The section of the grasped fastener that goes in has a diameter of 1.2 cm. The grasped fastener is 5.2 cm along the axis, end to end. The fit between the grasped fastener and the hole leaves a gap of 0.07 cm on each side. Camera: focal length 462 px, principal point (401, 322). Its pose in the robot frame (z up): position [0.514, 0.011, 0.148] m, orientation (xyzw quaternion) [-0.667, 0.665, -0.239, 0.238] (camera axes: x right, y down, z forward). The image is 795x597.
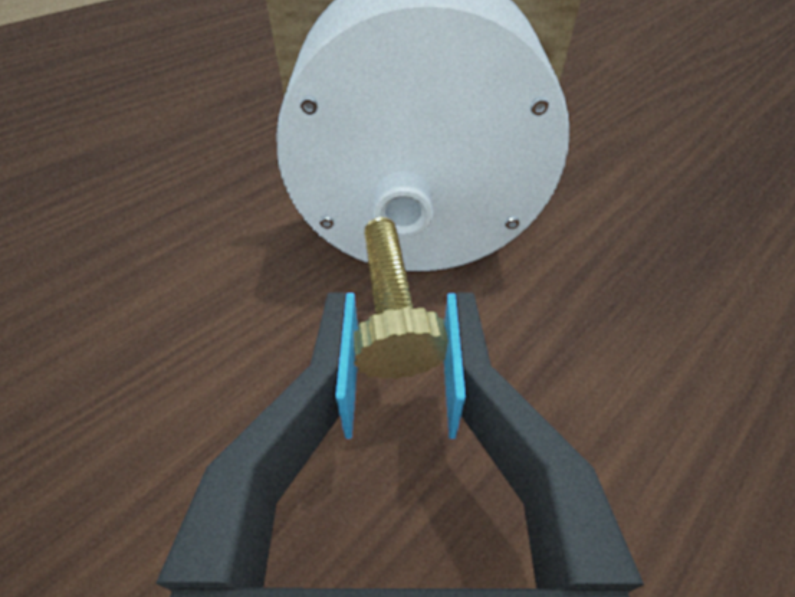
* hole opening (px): (403, 215)
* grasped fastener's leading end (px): (380, 228)
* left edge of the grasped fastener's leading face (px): (363, 230)
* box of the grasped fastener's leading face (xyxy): [363, 216, 396, 239]
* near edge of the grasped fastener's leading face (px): (380, 216)
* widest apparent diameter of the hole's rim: 36 px
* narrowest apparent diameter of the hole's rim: 29 px
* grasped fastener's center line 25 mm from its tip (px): (389, 284)
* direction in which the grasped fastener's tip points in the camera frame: [-0.15, -0.84, 0.53]
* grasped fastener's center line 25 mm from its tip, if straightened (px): (377, 279)
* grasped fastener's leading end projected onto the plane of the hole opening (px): (380, 214)
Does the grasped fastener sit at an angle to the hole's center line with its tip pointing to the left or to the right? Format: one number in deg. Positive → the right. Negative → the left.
-9
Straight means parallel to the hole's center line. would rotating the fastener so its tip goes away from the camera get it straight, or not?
yes
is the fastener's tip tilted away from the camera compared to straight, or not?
no
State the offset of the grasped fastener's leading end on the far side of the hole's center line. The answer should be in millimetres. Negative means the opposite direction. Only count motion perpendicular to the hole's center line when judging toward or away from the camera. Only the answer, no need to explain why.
0
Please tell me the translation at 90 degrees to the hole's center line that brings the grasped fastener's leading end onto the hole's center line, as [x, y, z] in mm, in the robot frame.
[0.0, -8.3, -0.4]
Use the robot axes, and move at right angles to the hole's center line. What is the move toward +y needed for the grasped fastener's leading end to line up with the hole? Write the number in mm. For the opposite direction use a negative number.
-8
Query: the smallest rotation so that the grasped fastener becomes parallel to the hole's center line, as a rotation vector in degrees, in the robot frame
[0, 7, -9]
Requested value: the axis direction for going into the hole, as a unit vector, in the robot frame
[1.00, 0.00, 0.00]
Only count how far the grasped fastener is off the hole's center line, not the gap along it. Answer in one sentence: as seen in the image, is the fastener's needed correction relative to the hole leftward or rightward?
Its needed correction is rightward.
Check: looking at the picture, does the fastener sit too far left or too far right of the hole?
Too far left
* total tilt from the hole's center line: 11°
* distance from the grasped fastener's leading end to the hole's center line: 8 mm
